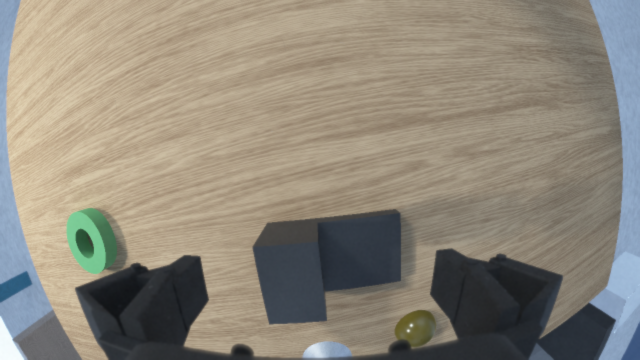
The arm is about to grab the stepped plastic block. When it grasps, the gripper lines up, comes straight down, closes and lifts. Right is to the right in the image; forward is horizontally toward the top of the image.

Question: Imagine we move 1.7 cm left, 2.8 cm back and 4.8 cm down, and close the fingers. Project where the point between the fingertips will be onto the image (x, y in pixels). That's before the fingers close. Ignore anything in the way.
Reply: (291, 284)

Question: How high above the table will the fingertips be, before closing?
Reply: 4.8 cm

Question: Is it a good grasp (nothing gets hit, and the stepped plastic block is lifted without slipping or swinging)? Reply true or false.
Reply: true
